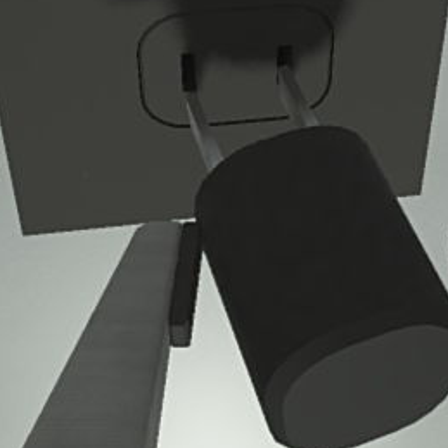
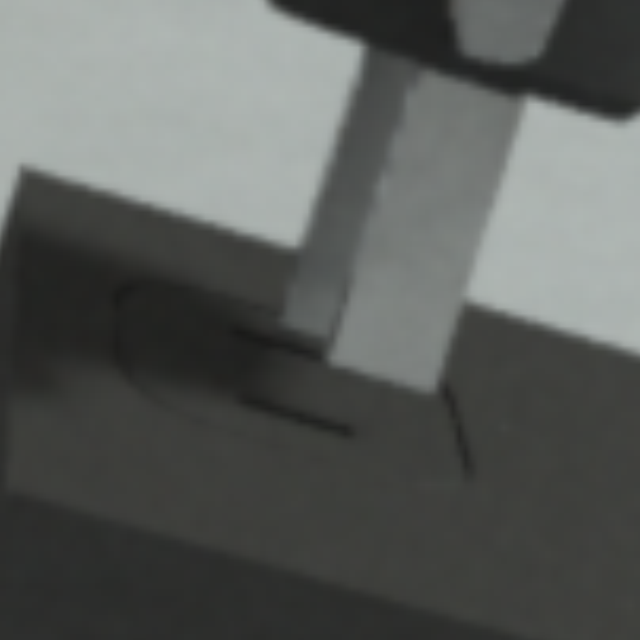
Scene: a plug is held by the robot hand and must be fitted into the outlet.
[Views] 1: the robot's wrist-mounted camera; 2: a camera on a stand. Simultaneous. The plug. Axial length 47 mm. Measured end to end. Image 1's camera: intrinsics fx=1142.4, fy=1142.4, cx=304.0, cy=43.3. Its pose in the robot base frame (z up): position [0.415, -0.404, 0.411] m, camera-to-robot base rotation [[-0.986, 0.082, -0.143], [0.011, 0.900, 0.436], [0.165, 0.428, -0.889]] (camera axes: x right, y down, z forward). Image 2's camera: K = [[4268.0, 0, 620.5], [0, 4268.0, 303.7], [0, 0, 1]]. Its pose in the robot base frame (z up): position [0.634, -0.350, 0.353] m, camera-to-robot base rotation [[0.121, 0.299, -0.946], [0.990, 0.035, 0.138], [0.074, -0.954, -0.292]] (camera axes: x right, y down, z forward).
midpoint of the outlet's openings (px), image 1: [236, 68]
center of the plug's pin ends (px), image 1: [238, 94]
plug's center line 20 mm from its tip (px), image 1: [287, 204]
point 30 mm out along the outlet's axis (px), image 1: [268, 245]
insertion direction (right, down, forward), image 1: [-0.16, -0.65, 0.74]
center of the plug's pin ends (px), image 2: [350, 362]
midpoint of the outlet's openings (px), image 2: [291, 380]
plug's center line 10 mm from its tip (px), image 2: [403, 196]
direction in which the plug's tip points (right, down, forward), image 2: [-0.31, 0.95, 0.07]
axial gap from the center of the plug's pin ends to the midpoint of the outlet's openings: 2.1 mm
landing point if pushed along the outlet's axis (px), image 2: [338, 395]
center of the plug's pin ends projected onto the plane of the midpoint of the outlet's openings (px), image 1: [236, 84]
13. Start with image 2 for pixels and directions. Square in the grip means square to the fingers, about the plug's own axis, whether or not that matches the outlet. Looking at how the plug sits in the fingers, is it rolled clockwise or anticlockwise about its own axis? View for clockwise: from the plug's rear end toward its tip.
anticlockwise
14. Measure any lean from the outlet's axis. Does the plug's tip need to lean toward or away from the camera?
It needs to lean away from the camera.
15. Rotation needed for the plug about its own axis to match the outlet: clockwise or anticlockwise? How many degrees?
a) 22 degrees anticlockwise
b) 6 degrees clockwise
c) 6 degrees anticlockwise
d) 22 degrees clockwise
b
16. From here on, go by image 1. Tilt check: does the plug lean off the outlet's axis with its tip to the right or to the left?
left
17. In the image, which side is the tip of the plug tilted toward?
Left
